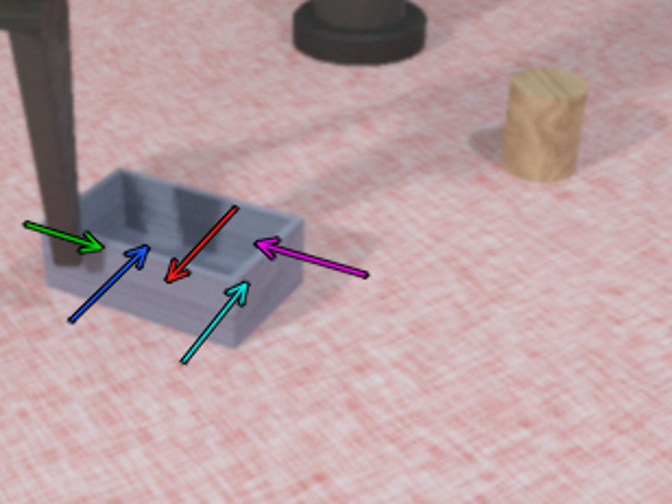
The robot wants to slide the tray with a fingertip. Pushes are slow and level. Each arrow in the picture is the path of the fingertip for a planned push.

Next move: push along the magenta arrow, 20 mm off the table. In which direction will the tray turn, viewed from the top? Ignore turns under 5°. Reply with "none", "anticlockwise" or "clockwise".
anticlockwise
